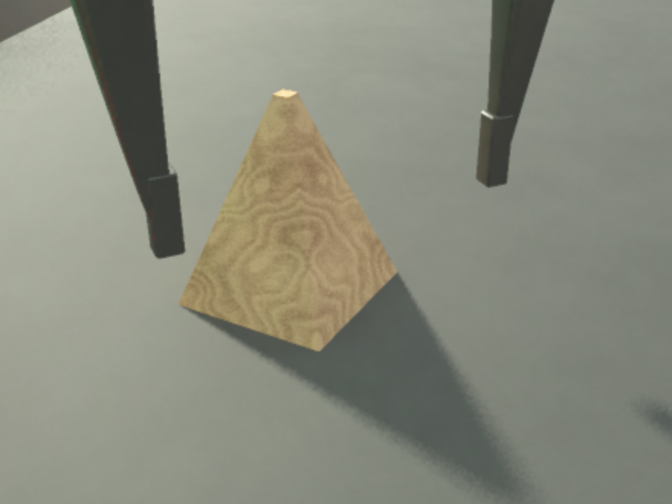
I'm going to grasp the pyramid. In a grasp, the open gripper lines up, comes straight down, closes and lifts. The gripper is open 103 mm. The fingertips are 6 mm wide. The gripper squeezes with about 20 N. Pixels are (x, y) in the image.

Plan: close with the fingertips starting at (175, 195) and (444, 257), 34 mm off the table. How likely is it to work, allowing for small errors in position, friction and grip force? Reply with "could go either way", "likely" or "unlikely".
likely
